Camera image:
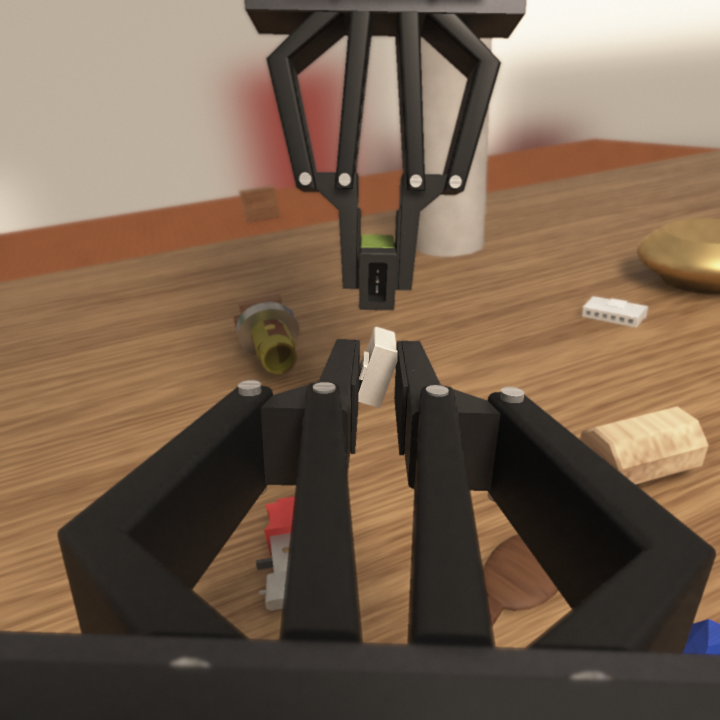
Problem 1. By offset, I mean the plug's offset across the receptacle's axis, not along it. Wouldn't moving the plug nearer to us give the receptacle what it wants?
Yes

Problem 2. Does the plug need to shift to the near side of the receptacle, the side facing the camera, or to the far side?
near

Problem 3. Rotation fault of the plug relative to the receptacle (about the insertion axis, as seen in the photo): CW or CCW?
CW

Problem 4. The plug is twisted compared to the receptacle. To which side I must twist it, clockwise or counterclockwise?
Counterclockwise

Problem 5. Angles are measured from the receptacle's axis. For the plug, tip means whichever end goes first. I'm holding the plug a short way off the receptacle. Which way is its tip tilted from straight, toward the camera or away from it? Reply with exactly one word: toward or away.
away

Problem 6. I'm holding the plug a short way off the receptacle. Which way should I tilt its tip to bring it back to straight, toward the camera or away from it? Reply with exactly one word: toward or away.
toward

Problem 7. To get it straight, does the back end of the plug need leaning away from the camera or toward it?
Away from the camera

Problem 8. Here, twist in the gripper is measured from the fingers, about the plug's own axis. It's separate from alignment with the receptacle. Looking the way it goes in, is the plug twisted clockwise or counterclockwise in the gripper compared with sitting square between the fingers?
It's twisted clockwise in the gripper.

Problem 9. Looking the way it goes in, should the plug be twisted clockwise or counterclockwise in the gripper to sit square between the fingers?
It should be twisted counterclockwise in the gripper.

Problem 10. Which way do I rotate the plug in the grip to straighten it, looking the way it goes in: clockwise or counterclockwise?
counterclockwise
